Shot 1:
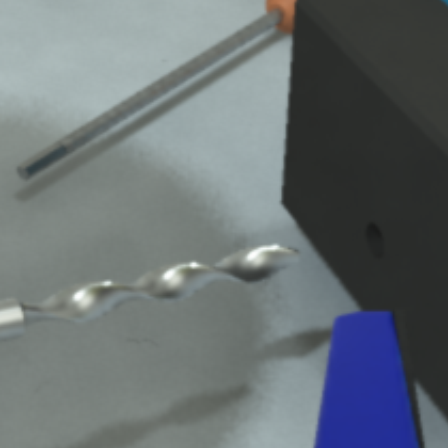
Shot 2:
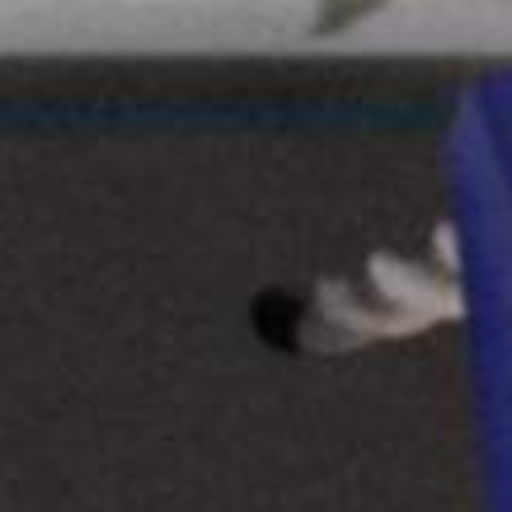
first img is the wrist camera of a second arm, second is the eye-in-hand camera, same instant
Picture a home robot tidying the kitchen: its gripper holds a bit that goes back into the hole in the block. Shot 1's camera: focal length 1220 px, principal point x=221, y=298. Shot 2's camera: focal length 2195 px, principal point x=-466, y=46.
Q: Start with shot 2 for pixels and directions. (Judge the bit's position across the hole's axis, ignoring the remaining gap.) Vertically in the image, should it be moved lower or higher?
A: Higher
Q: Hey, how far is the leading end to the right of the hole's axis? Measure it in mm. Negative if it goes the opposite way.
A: -2.5
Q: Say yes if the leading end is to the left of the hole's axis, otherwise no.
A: yes
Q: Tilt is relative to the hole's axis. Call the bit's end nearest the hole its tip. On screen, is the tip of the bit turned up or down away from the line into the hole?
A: up
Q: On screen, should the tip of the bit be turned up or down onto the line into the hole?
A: down
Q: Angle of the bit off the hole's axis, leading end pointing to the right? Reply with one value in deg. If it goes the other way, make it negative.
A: 5
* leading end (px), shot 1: x=291, y=257
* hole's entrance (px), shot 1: x=375, y=240
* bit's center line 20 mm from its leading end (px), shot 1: x=165, y=284
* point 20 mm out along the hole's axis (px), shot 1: x=253, y=272
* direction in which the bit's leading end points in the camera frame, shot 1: [0.87, -0.20, 0.45]
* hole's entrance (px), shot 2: x=286, y=317
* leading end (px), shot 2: x=325, y=316
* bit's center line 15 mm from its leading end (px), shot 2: x=386, y=294
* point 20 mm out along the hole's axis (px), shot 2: x=380, y=253
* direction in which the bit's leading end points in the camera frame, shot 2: [0.10, 0.21, 0.97]
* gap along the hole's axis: 15.3 mm
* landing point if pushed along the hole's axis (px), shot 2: x=257, y=360
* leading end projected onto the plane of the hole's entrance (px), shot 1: x=385, y=233
